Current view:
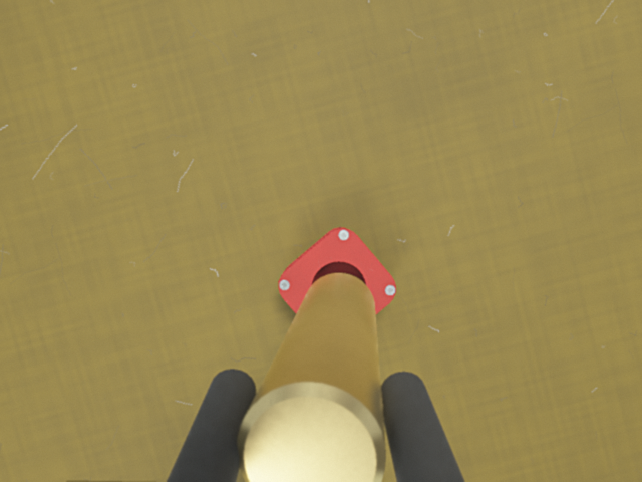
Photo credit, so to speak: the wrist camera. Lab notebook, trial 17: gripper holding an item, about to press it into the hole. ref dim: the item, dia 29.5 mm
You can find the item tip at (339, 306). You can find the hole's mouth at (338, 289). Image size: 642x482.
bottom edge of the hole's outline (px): (338, 316)
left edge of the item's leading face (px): (309, 306)
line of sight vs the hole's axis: 9 degrees
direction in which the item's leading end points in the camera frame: [0.09, -0.13, 0.99]
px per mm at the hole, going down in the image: 1.9

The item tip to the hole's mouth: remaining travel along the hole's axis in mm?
Unclear from nearly end-on: about 38 to 65 mm. A look from the side would settle it.
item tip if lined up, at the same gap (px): (344, 309)
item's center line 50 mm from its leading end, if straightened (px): (345, 337)
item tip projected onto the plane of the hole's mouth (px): (335, 286)

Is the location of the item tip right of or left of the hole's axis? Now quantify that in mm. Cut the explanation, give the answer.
left, 1.9 mm

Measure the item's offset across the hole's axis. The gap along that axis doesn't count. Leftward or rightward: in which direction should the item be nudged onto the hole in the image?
Rightward

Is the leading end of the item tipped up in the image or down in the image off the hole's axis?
up

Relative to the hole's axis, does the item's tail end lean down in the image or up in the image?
down

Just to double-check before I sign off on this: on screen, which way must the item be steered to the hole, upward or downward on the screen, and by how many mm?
Downward, 1.2 mm

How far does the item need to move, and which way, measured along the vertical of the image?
1.2 mm toward the bottom

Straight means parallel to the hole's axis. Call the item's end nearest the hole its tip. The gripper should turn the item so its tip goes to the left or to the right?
So the tip goes to the left.

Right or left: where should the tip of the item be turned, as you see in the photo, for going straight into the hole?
left
